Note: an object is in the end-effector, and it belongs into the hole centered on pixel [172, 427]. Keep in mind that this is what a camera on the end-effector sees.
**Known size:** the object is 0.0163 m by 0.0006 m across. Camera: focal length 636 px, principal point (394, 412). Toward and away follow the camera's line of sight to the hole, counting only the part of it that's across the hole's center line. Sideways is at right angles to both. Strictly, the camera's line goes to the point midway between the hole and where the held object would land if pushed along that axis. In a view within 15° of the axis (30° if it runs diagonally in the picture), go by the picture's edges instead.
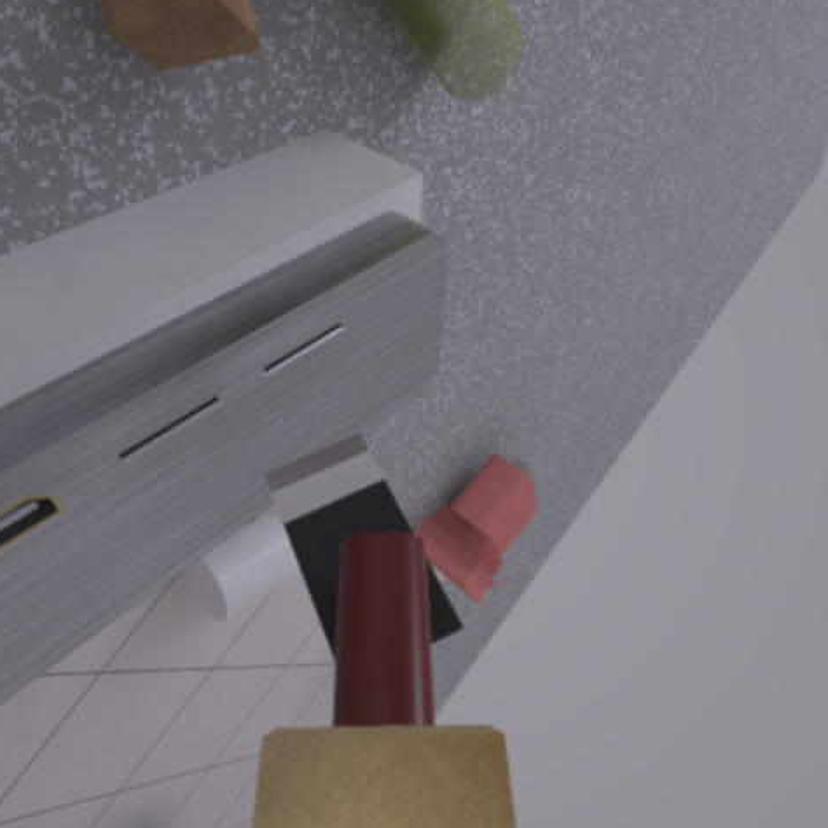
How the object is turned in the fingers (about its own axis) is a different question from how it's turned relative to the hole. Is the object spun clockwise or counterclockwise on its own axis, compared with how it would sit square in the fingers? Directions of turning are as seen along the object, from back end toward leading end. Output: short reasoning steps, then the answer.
Across its leading end, its midline runs from (265, 474) to (359, 433)
Square in the fingers, that would run from (263, 469) to (360, 438)
So it's rolled about 9° counterclockwise
=> Counterclockwise

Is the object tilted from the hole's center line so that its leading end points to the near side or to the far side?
Far side

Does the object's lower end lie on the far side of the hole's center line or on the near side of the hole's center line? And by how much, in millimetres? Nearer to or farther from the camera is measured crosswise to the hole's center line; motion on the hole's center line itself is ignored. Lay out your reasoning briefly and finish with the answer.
Leading end at (313, 454), hole at (172, 427)
Gap along the axis ≈ 14.9 mm
Pushed straight in, it lands at (255, 406)
Its miss has a component of 45.2 px to the far side
Scale that way ≈ 4.12 px/mm
Offset = 45.2 / 4.12 = 11.0 mm
=> Far side, 11.0 mm

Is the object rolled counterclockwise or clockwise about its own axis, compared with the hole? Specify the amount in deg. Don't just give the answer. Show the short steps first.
Across its leading end, its midline runs from (265, 474) to (359, 433)
Matched to the hole, that would run from (263, 469) to (360, 438)
So it's rolled about 9° counterclockwise
=> Counterclockwise, 9°

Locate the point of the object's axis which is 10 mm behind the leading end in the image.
(334, 501)

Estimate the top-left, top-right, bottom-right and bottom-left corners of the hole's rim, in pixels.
(119, 455), (218, 396), (219, 402), (122, 461)

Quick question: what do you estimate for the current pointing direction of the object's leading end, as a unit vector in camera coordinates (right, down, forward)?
[-0.40, -0.67, 0.63]
